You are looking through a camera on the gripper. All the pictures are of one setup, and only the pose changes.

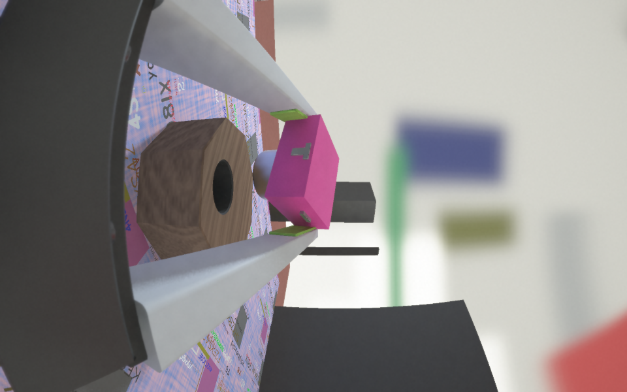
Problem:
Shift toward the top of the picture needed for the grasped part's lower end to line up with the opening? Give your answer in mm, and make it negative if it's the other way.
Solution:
-7.3
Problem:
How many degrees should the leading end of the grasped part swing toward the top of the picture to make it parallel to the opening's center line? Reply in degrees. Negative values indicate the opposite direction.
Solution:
1
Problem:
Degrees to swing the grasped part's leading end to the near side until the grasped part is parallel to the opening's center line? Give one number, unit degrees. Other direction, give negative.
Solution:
18
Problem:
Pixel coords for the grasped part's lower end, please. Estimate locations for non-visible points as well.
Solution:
(265,175)

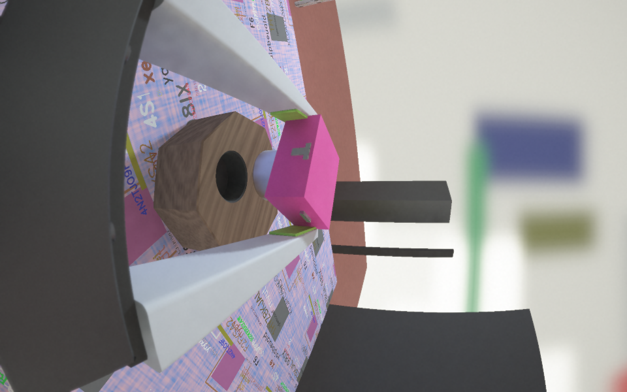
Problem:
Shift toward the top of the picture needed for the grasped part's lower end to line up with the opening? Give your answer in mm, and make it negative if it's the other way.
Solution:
0.0
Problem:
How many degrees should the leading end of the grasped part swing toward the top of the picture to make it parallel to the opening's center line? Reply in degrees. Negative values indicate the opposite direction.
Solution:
0
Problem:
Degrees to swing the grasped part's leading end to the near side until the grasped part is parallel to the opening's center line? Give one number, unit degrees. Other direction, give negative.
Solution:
0
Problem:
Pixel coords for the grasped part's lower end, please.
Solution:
(265,175)

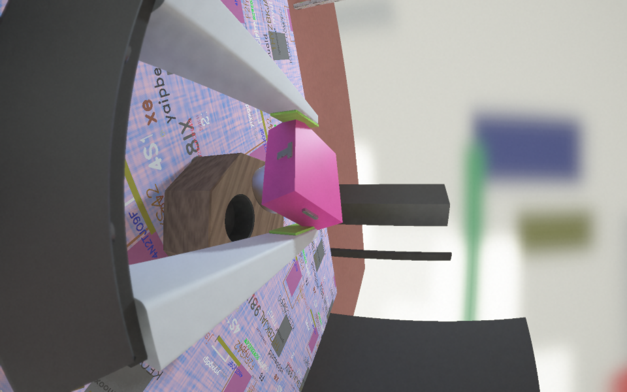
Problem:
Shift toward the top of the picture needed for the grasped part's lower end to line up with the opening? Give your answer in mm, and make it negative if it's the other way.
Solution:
-19.6
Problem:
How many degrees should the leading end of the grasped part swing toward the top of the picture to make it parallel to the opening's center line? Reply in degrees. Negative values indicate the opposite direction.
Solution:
18
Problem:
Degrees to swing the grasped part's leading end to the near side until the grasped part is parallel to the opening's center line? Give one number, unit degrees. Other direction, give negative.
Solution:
11
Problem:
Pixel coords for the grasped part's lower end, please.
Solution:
(268,190)

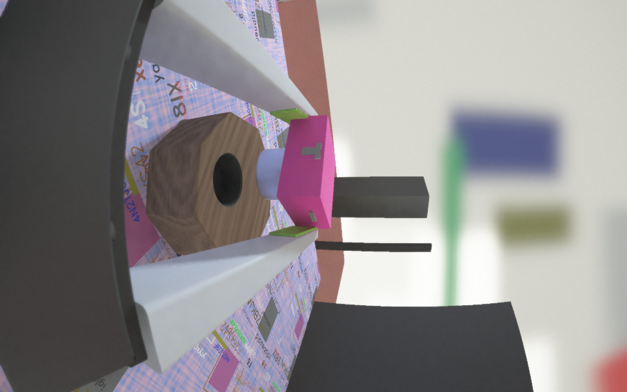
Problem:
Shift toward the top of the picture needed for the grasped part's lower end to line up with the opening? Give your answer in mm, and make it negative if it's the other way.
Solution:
-2.9
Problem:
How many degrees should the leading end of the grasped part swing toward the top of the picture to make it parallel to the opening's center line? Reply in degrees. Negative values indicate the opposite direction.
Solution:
-1
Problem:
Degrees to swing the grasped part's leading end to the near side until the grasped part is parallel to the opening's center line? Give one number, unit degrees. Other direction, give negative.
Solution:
-4
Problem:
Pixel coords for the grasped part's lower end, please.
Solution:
(265,174)

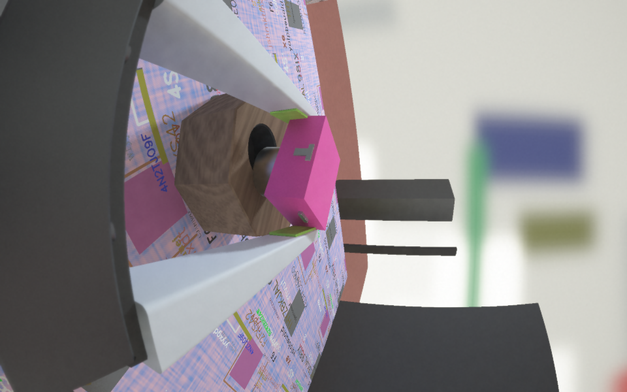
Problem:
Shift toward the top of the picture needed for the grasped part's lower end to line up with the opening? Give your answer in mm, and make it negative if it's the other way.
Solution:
12.9
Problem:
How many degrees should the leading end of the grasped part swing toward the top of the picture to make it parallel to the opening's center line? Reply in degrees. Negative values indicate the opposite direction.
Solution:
-5
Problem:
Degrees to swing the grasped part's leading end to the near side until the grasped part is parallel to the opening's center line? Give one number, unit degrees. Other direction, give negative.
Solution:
-1
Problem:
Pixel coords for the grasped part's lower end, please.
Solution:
(265,171)

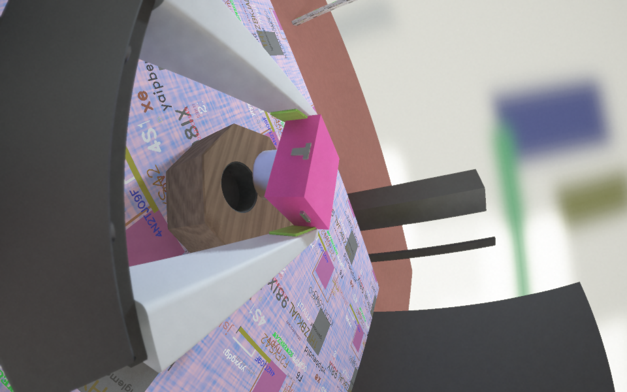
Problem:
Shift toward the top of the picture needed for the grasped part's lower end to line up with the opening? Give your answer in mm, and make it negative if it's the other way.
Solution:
-3.0
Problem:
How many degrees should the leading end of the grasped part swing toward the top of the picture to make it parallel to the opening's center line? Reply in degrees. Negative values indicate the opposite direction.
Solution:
-11
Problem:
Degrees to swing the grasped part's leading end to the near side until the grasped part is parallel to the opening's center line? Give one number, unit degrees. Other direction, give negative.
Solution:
-5
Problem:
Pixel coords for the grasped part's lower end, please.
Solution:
(265,175)

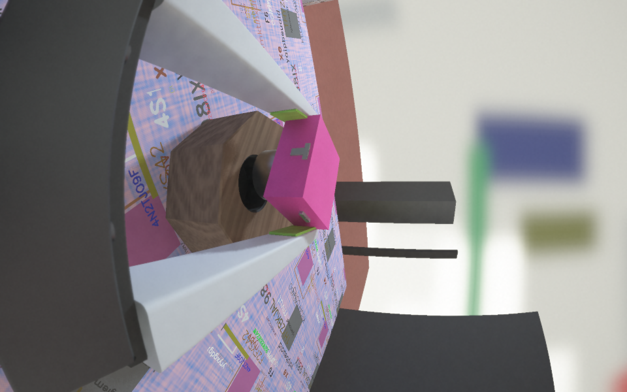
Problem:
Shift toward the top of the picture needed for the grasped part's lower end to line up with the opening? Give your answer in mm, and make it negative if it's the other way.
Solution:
-4.8
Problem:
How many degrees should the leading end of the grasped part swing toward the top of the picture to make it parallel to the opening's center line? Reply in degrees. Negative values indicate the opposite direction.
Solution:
0
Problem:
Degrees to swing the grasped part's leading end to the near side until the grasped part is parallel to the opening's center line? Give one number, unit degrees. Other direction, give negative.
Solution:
0
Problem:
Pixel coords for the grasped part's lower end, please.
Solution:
(265,175)

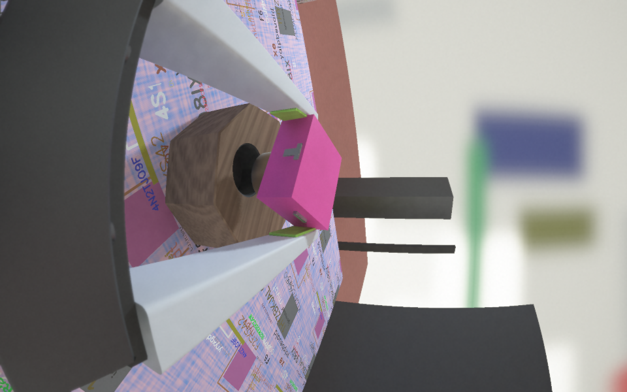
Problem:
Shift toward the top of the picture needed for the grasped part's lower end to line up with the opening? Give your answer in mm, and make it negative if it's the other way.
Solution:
4.9
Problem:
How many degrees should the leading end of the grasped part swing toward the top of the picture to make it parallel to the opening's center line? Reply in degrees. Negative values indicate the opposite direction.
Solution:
2
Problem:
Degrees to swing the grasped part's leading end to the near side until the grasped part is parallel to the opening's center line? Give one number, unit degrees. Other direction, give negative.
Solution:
7
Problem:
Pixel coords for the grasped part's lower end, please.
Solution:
(266,177)
